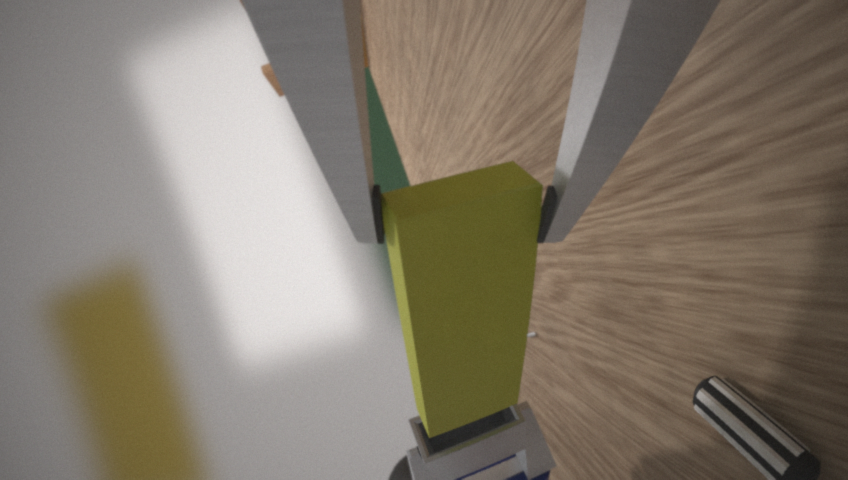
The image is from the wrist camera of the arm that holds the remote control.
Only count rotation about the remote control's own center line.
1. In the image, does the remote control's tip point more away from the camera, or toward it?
away
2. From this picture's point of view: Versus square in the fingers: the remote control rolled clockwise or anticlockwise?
anticlockwise
